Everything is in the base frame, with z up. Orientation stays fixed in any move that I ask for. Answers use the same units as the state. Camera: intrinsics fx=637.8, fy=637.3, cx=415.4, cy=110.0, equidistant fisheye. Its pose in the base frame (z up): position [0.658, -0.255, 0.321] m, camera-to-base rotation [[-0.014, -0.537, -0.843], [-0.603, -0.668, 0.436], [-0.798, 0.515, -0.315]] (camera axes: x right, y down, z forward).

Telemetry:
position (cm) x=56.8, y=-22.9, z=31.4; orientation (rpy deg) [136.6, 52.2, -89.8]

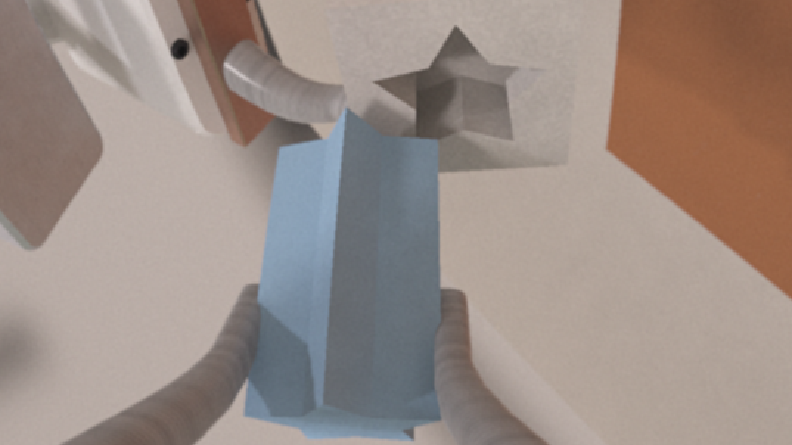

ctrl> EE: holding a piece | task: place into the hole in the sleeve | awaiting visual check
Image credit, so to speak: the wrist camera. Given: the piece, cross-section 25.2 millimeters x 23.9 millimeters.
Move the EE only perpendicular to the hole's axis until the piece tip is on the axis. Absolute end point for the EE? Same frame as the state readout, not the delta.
x=57.8, y=-23.7, z=30.0
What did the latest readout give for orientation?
[136.6, 52.2, -89.8]
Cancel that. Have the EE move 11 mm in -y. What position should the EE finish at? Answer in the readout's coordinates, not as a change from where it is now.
x=56.8, y=-24.0, z=31.4
